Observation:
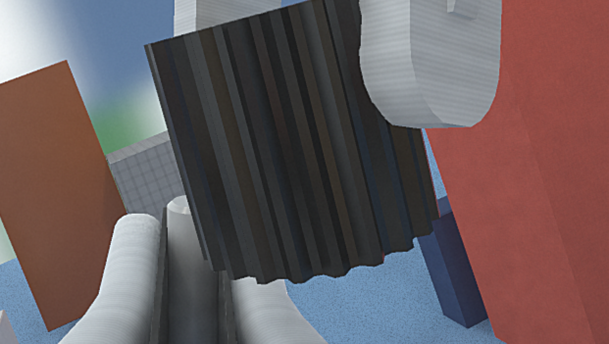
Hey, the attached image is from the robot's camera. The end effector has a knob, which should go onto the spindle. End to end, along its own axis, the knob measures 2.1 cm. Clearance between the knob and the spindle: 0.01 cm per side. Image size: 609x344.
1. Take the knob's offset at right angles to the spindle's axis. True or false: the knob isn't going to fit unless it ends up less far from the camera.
False

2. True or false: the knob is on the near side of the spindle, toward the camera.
True

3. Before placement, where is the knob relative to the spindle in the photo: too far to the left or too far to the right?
It's too far to the right.

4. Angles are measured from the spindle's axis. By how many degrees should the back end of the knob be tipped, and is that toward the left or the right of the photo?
15°, toward the right.

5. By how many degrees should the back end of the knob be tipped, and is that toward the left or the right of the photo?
15°, toward the right.

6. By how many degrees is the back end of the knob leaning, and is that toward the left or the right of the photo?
15°, toward the left.
